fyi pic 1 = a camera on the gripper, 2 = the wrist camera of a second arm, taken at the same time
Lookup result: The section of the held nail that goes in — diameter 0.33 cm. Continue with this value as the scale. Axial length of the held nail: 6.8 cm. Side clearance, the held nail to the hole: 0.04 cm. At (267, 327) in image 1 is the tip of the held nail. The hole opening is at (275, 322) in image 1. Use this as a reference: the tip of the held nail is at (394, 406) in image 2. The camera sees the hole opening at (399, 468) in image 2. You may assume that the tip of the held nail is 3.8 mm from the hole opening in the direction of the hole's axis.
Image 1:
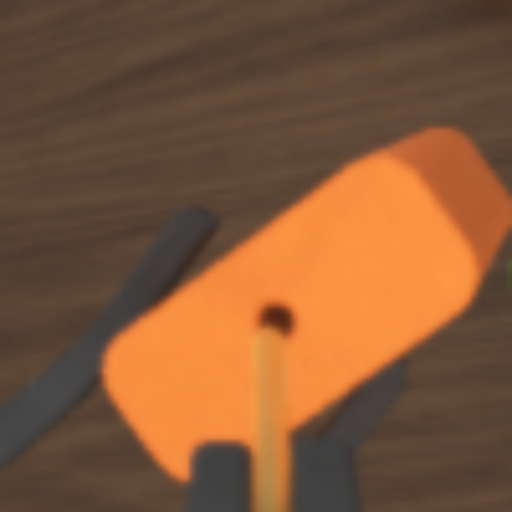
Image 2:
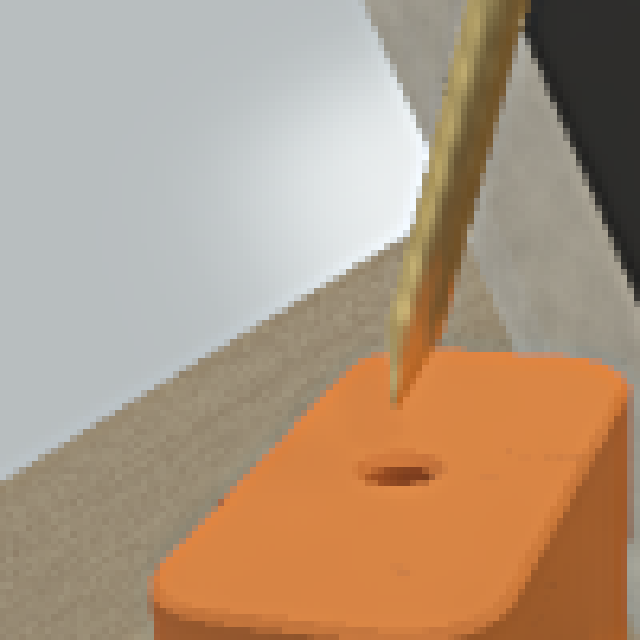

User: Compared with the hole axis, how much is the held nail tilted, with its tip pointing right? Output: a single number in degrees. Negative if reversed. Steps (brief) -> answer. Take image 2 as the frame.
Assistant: Tip at (394, 406)
20 mm back along its center line: (479, 72)
If it were straight, that would be at (381, 63)
The difference has a component of 97.6 px right
At about 18.25 px/mm, that's 97.6 / 18.25 = 5.3 mm
Its tail end leans asin(5.3 / 20) = 15° that way, so its tip points left
Answer: -15
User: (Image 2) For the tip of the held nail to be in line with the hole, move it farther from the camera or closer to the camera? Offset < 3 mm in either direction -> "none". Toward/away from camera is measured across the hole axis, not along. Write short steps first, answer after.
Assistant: Image 2: tip at (394, 406), hole at (399, 468)
Image 1: tip at (267, 327), hole at (275, 322)
Let g be the gap along the axis, d the offset away from image 2's camera, and s the offset to the right in image 2
s ≈ -0.1 mm
In image 2 it looks 3.6 mm out along the axis: 0.93 g + 0.38 d = 3.6
In image 1 it looks 0.9 mm out along the axis: 0.27 g - 0.94 d - 0.23 s = 0.9
Solving: g = 3.8 mm, d = 0.2 mm
Answer: none
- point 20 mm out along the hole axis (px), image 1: (231, 358)
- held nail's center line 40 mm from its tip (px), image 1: (272, 487)
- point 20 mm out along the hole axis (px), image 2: (386, 131)
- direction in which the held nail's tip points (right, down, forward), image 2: [-0.23, 0.93, 0.29]
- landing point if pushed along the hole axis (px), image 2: (397, 468)
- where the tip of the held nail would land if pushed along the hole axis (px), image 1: (275, 321)
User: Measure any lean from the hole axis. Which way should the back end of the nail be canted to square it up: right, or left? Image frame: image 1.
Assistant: It should be canted left.
